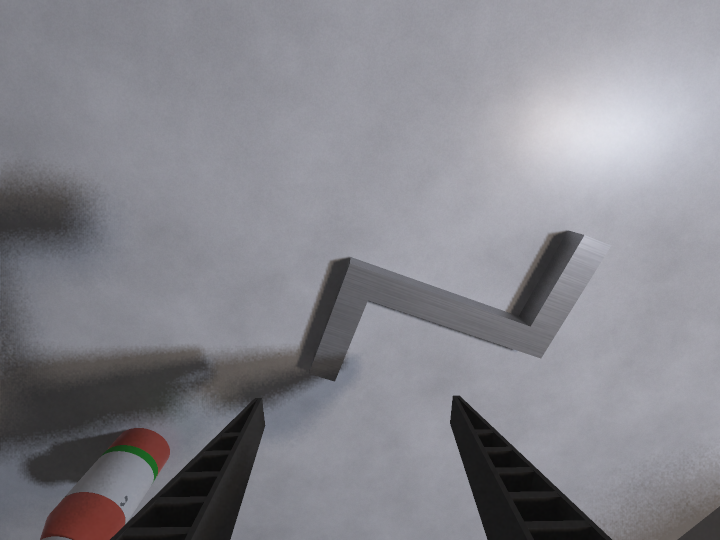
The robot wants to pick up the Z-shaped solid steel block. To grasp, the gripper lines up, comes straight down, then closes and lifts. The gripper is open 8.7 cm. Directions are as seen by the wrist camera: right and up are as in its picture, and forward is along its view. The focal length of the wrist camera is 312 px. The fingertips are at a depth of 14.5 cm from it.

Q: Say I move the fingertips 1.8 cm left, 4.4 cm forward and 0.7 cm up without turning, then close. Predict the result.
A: The fingers miss it, and close on air.

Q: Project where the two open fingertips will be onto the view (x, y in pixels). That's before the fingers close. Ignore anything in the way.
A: [256, 367] and [400, 365]

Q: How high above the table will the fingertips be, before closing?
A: 2.0 cm

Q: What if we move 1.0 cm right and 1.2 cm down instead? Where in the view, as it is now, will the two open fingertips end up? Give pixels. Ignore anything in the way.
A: [284, 437] and [471, 435]

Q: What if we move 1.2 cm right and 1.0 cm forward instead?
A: [294, 402] and [469, 400]

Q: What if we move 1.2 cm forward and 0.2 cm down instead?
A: [270, 405] and [443, 403]
